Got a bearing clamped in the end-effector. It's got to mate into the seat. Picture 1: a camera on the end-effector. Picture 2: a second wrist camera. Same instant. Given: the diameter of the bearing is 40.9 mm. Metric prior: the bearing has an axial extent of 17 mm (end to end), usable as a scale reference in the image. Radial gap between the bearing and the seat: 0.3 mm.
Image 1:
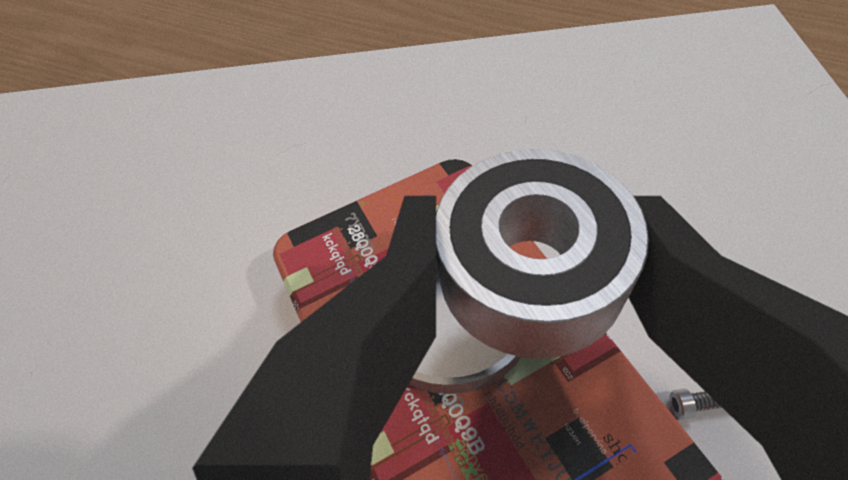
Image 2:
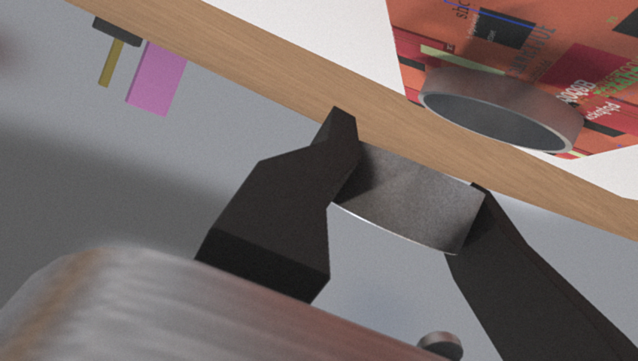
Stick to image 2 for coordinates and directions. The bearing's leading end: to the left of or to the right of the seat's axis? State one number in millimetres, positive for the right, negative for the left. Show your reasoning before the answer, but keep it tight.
Leading end at (412, 165), seat at (489, 123)
Gap along the axis ≈ 20.7 mm
Pushed straight in, it lands at (442, 95)
Its miss has a component of 53.9 px to the left
Scale that way ≈ 3.63 px/mm
Offset = 53.9 / 3.63 = 14.8 mm
So: -14.8
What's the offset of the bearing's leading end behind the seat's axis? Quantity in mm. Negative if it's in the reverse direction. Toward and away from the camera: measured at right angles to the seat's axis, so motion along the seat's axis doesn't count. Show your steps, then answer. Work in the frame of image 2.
Image 2: leading end at (412, 165), seat at (489, 123)
Image 1: leading end at (531, 270), seat at (449, 299)
Let g be the gap along the axis, d the offset away from image 2's camera, and s the offset to the right in image 2
s ≈ -14.8 mm
In image 2 it looks 17.4 mm out along the axis: 0.98 g + 0.21 d + 0.01 s = 17.4
In image 1 it looks 4.6 mm out along the axis: 0.46 g + 0.81 d - 0.36 s = 4.6
Solving: g = 20.6 mm, d = -12.6 mm
So: -12.6
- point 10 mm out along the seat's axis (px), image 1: (447, 280)
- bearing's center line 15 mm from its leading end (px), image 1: (537, 231)
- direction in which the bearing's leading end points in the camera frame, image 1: [0.07, 0.55, 0.83]
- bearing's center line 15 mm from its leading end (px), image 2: (390, 214)
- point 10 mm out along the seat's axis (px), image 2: (475, 154)
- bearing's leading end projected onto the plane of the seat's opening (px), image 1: (524, 311)
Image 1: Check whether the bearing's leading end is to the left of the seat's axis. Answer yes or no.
no
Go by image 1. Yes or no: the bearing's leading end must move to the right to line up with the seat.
no
